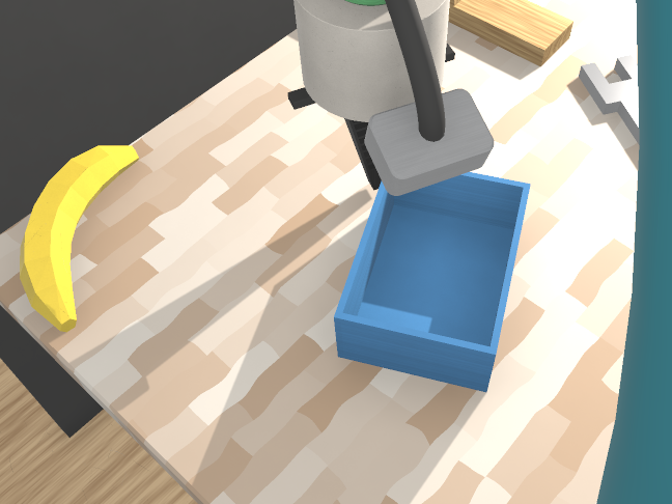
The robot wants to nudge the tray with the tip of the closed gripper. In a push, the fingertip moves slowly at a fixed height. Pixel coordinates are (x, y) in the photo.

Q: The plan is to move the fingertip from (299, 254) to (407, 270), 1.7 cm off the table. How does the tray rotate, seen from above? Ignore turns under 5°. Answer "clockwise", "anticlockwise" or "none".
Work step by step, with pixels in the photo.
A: In the photo, it goes mostly right.
The center of mass is at (435, 274).
The push's line passes through the center of mass.
Pushing right, through the center of mass, slides it with almost no turn.
Answer: none
